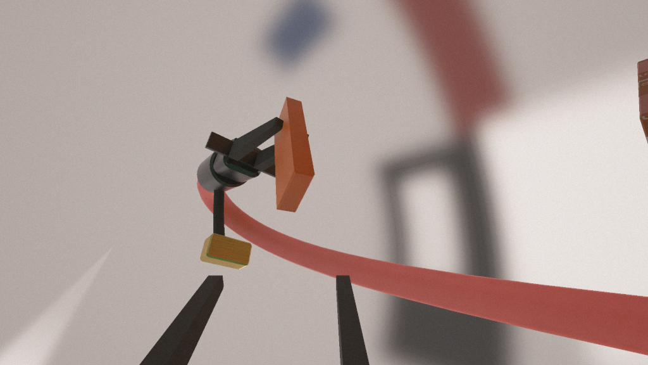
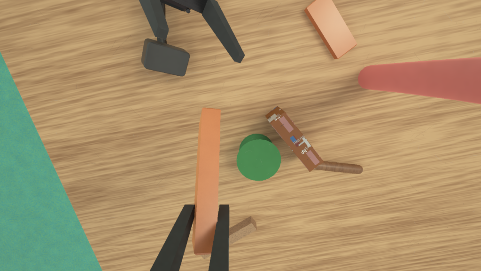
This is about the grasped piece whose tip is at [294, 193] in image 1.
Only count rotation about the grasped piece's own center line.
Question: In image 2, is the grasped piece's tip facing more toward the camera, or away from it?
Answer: away
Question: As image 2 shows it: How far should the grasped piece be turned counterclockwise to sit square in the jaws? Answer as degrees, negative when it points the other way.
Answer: 14
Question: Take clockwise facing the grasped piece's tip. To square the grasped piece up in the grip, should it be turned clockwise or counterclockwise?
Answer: clockwise
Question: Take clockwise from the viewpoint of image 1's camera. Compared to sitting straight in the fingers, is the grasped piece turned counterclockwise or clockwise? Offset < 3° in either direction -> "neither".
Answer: counterclockwise
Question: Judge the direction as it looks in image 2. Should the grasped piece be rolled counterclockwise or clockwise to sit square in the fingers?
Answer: counterclockwise
